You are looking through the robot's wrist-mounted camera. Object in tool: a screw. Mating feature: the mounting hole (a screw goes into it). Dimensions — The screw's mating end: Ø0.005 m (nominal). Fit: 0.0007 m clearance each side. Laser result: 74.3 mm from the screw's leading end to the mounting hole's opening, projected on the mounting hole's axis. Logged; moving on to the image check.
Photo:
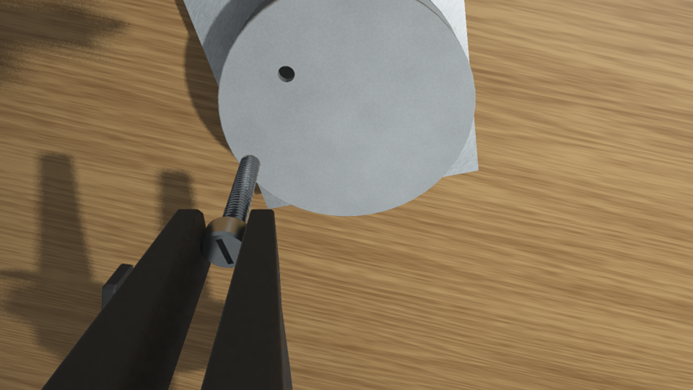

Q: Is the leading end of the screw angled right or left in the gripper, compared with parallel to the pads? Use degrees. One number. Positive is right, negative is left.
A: 0

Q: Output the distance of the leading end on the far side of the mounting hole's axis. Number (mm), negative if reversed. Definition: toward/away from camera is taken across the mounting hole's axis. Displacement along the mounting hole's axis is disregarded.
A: -7.7
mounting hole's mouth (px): (286, 74)
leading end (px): (250, 162)
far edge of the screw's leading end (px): (248, 170)
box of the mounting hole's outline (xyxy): [277, 66, 294, 82]
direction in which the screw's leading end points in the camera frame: [0.00, -0.59, 0.81]
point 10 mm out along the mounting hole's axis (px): (283, 85)
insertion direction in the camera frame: [0.00, -0.59, 0.81]
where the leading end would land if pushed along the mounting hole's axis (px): (282, 52)
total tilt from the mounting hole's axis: 0°
